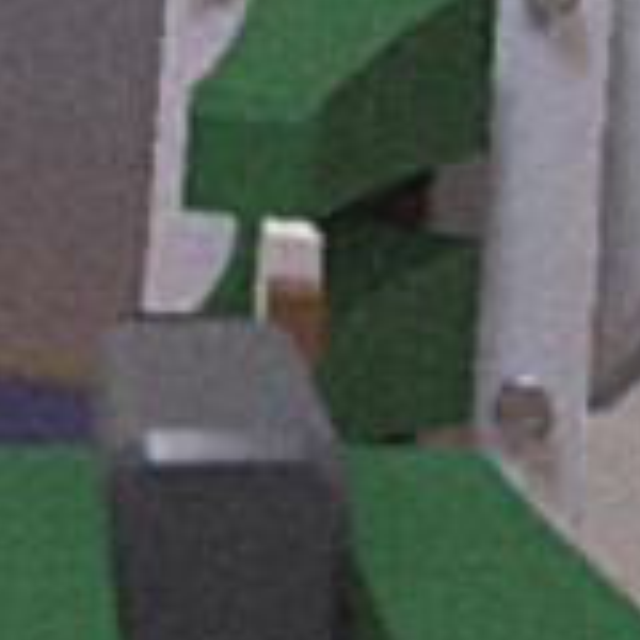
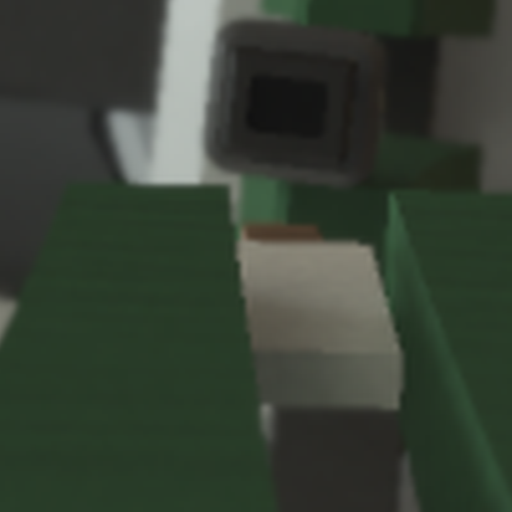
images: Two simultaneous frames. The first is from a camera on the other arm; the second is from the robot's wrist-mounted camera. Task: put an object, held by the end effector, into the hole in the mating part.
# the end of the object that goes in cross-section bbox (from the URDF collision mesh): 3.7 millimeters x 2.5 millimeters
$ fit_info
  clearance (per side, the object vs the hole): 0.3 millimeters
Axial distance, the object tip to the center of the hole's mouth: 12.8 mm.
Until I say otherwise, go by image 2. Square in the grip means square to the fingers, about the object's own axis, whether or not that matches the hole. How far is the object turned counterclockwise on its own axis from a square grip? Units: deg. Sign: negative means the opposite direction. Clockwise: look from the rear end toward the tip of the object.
0

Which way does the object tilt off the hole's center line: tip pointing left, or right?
Left

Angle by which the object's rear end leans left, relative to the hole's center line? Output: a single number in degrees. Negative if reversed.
-6

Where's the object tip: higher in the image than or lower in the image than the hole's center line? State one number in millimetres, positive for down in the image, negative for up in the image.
6.3

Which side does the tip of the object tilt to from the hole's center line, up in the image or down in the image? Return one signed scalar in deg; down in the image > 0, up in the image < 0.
-5

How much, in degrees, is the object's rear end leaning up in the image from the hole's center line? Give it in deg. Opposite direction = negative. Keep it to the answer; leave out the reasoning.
-5

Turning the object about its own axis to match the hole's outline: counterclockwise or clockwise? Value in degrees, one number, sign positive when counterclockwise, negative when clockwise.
-5

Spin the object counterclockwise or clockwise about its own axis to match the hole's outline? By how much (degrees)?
5° clockwise
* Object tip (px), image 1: [294, 330]
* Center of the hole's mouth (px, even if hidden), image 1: [182, 386]
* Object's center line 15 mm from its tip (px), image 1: [284, 291]
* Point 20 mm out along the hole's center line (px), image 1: [154, 276]
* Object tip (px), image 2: [279, 249]
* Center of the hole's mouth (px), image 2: [287, 106]
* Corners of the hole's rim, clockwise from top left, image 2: [250, 73], [329, 82], [323, 139], [244, 130]
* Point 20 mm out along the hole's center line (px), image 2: [267, 120]
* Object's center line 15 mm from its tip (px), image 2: [299, 309]
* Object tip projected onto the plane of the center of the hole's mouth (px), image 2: [291, 229]
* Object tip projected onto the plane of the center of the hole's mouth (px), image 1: [327, 406]

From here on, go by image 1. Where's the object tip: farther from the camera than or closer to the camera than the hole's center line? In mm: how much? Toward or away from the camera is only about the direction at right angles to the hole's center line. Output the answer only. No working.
2.8 mm farther
